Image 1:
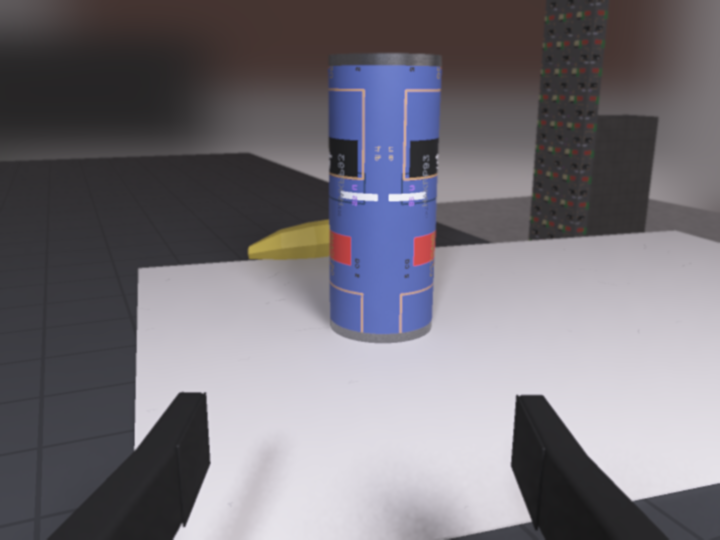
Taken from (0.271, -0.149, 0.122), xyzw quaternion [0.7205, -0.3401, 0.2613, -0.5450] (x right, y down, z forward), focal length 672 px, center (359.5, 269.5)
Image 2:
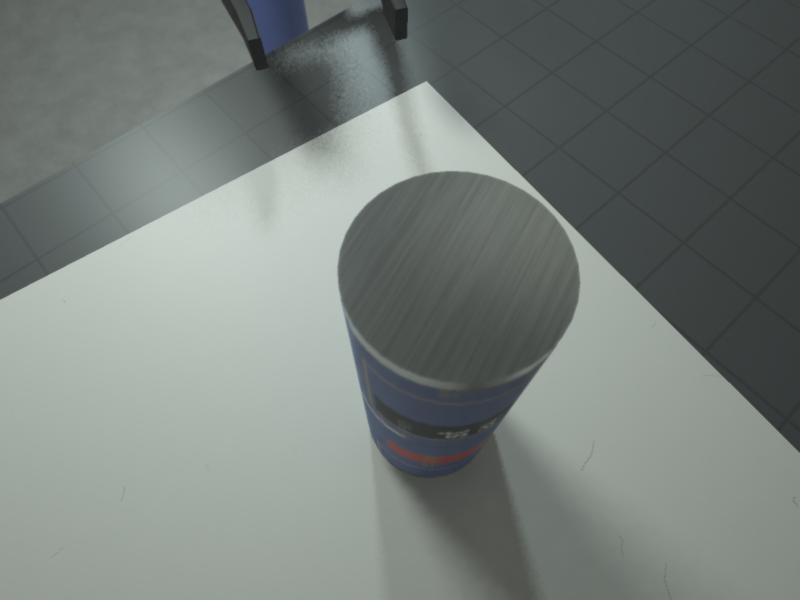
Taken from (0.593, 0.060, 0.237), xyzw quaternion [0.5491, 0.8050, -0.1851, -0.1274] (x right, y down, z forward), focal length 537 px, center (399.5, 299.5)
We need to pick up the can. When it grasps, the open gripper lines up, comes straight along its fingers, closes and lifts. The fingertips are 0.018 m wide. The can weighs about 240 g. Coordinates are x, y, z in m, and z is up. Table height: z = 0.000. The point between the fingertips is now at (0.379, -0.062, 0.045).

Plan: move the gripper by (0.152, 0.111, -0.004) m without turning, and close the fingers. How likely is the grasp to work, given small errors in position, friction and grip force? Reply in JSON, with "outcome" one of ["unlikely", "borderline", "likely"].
{"outcome": "likely"}

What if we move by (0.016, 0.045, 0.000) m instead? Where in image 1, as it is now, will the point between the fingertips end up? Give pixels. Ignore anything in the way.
(276, 358)

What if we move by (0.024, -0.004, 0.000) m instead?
(431, 398)

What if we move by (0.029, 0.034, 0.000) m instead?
(332, 354)

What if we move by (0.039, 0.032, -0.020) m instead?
(360, 408)

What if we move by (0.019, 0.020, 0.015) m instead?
(349, 328)

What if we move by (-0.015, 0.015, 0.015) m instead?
(266, 370)

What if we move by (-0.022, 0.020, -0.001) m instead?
(228, 442)
